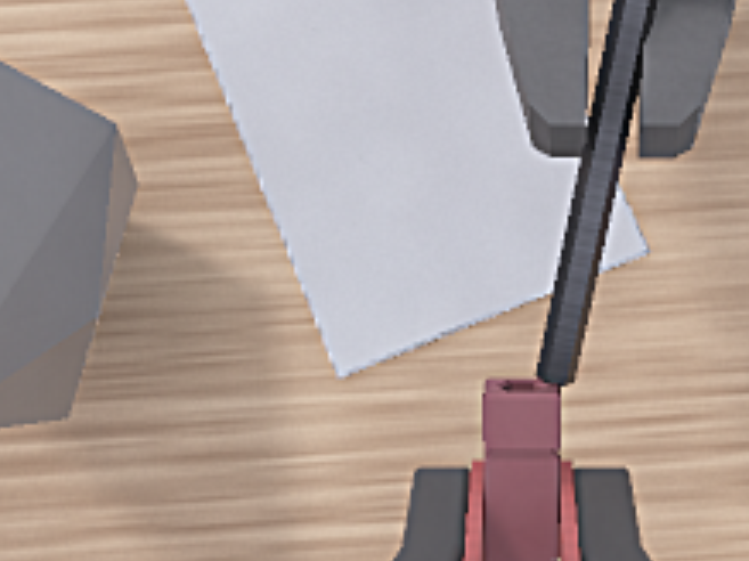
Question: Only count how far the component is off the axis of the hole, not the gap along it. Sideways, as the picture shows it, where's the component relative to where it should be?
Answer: Too far right
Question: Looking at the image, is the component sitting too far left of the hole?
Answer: No
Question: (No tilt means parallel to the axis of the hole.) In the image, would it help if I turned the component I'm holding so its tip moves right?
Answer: Yes
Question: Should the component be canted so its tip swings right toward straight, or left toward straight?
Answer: Right
